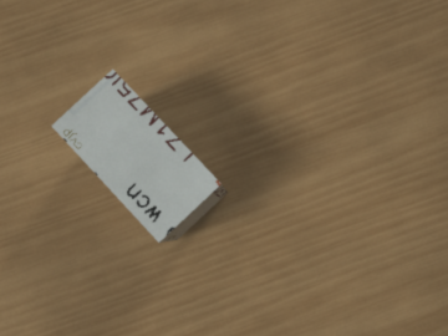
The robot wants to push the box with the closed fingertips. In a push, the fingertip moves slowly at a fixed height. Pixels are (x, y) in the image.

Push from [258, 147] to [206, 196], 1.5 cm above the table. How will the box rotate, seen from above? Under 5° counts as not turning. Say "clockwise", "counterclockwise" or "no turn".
clockwise
